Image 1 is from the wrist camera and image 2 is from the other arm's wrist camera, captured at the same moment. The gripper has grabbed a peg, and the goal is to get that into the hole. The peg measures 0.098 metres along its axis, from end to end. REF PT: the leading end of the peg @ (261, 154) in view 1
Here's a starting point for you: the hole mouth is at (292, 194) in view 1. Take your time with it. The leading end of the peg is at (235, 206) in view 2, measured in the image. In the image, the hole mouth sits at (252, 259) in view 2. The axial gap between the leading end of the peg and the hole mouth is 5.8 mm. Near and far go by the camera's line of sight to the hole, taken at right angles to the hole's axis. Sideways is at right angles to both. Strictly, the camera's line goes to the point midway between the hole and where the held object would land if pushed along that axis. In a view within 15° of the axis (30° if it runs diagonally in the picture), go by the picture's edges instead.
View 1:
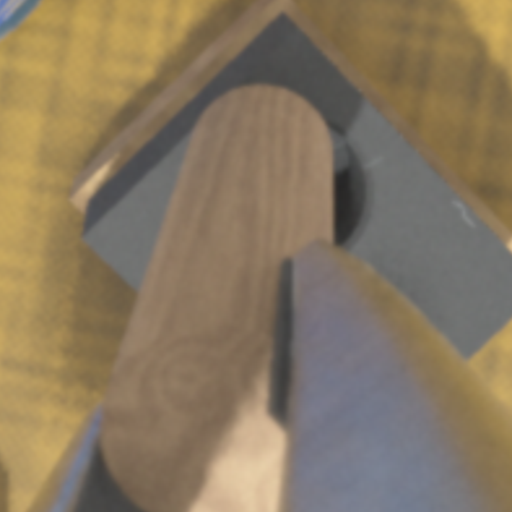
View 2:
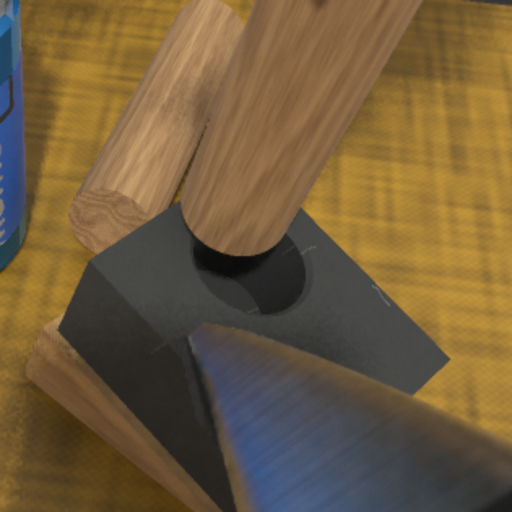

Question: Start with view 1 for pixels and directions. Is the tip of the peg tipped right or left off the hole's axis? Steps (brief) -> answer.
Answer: Tip at (261, 154)
50 mm back along its center line: (243, 262)
If it were straight, that would be at (290, 229)
The difference has a component of 47.4 px left
At about 7.83 px/mm, that's 47.4 / 7.83 = 6.1 mm
Its back end leans asin(6.1 / 50) = 7° that way, so its tip points right
So: Right
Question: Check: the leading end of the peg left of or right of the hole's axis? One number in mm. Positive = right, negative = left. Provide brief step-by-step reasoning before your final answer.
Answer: Tip at (261, 154), hole at (292, 194)
Gap along the axis ≈ 5.8 mm
Pushed straight in, it lands at (258, 147)
Its miss has a component of 33.6 px left
Scale that way ≈ 6.09 px/mm
Offset = 33.6 / 6.09 = 5.5 mm
So: -5.5
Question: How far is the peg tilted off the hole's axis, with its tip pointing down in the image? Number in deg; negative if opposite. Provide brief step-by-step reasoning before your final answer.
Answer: Tip at (261, 154)
50 mm back along its center line: (243, 262)
If it were straight, that would be at (290, 229)
The difference has a component of 31.6 px down in the image
At about 7.62 px/mm, that's 31.6 / 7.62 = 4.1 mm
Its back end leans asin(4.1 / 50) = 5° that way, so its tip points up in the image
So: -5
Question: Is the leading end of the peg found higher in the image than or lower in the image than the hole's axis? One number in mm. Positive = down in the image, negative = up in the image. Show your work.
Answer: Tip at (261, 154), hole at (292, 194)
Gap along the axis ≈ 5.8 mm
Pushed straight in, it lands at (258, 147)
Its miss has a component of 47.9 px up in the image
Scale that way ≈ 6.01 px/mm
Offset = 47.9 / 6.01 = 8.0 mm
So: -8.0
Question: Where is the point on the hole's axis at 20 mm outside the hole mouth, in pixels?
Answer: (305, 223)
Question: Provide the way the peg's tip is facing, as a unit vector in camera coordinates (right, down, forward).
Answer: [-0.01, -0.31, 0.95]
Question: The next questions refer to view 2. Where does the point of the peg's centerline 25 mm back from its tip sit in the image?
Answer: (270, 133)
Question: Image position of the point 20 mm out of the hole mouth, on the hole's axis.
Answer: (293, 201)
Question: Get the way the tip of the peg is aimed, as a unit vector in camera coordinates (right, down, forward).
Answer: [-0.16, 0.37, 0.92]
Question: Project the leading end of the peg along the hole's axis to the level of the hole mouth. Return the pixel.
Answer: (225, 223)
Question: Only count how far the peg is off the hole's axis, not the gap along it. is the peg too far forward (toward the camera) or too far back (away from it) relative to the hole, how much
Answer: too far back, 4.0 mm
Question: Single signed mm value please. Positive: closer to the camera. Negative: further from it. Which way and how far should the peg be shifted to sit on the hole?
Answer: 4.0
